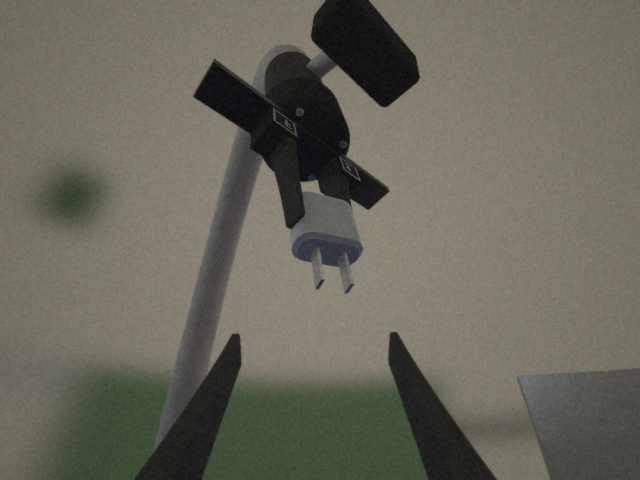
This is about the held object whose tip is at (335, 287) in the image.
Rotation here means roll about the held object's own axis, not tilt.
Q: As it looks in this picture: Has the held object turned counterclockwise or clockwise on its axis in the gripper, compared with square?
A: counterclockwise
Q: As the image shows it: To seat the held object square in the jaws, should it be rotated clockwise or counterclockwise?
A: clockwise
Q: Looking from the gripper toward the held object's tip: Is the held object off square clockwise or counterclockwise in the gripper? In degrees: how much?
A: clockwise, 19 degrees
